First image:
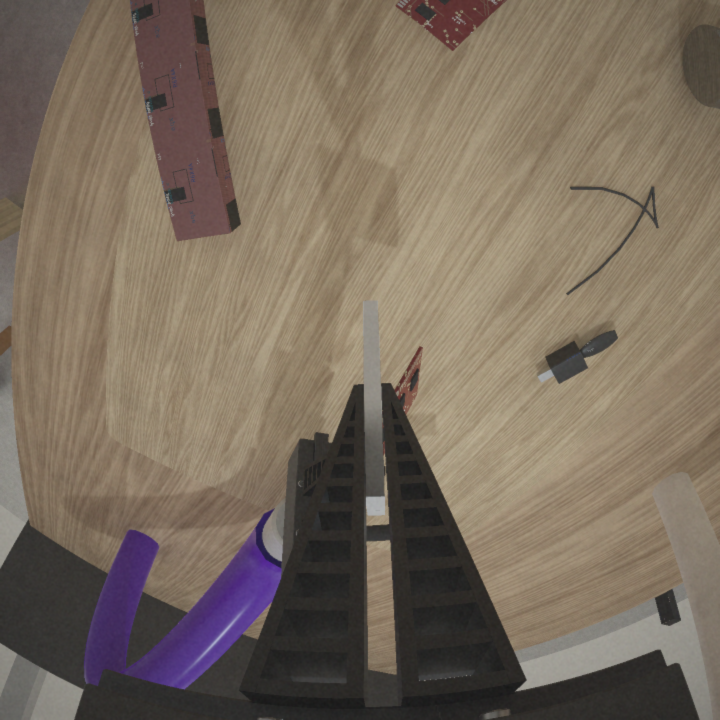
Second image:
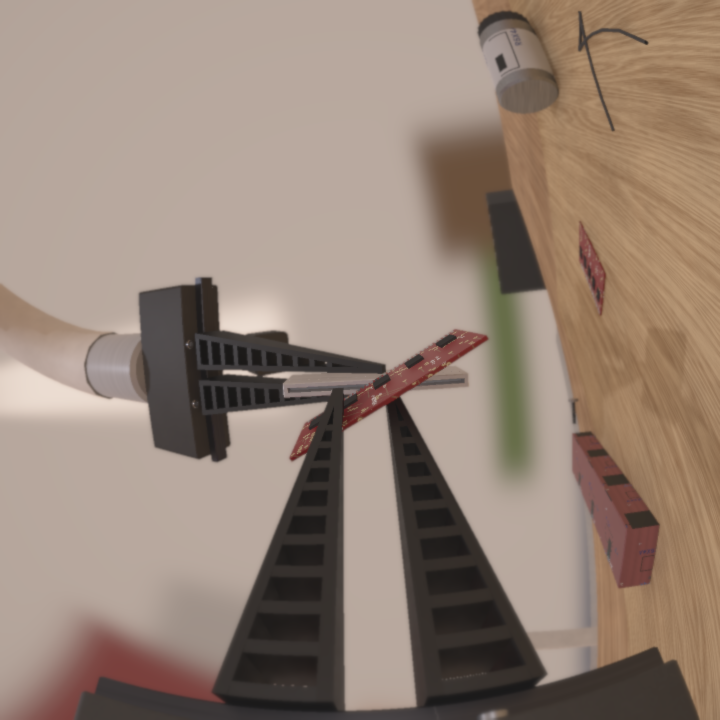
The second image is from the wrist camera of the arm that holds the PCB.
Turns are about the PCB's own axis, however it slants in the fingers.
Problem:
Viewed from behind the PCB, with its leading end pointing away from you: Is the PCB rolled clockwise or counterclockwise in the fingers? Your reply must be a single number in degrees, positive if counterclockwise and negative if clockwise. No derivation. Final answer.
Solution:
29
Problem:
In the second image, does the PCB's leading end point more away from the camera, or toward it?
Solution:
Away
